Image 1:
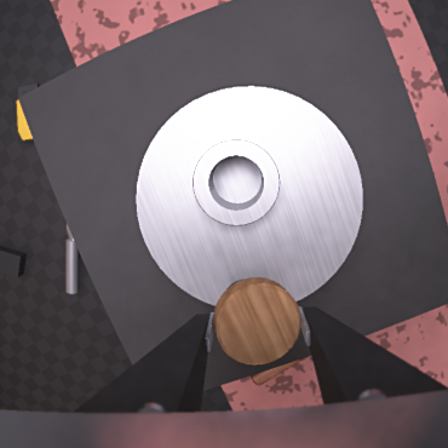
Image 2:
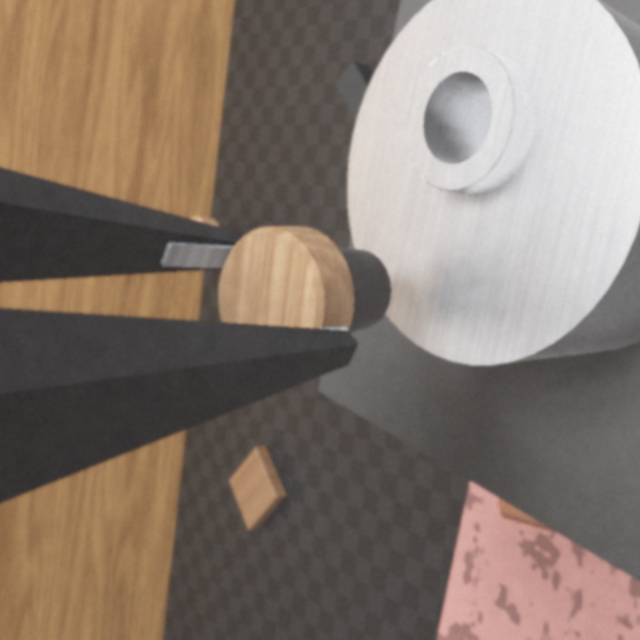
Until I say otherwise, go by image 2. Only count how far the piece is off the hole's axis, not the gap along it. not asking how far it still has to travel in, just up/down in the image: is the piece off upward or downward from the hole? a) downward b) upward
a
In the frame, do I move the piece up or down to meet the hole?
up
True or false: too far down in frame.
True
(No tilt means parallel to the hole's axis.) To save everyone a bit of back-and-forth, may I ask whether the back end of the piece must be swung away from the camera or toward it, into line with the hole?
Away
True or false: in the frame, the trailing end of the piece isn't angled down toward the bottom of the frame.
False
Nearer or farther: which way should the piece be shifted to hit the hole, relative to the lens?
Nearer
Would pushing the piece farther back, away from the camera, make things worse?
Yes
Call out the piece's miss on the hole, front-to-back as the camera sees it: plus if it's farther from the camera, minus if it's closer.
+15.7 mm
